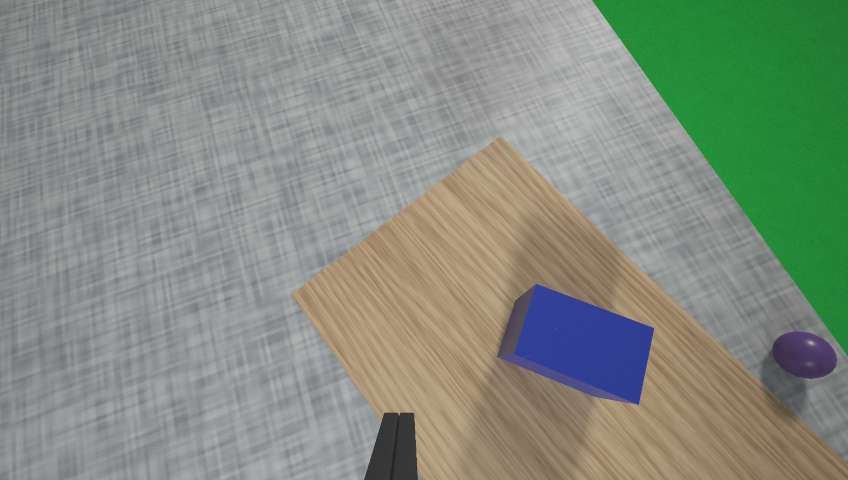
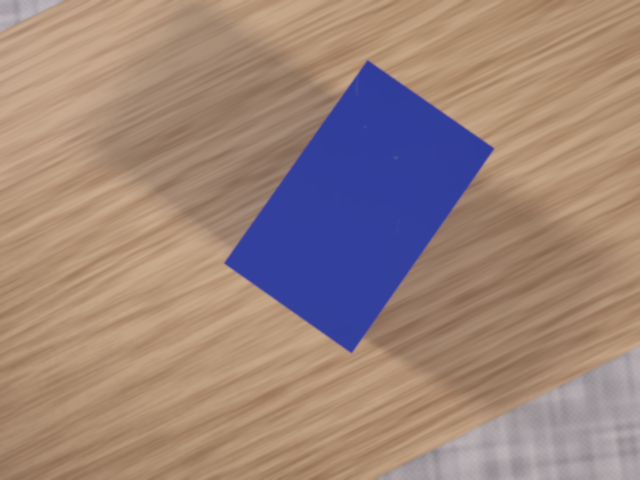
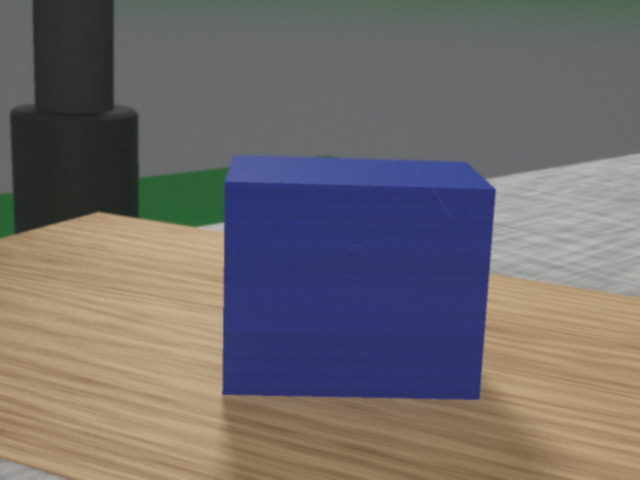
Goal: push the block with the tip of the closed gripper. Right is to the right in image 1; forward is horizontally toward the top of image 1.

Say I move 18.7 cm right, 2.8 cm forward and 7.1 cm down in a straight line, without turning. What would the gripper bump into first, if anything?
Nothing
